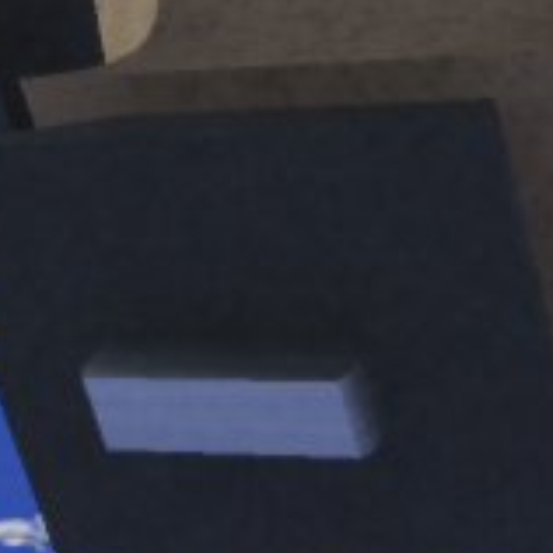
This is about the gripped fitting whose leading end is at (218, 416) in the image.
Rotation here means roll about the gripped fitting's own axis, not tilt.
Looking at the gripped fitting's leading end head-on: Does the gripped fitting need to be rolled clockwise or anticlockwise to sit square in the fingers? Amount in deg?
clockwise, 5 degrees
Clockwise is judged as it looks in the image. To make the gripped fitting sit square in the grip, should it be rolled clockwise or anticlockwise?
clockwise
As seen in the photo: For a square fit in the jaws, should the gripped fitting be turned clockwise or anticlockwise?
clockwise
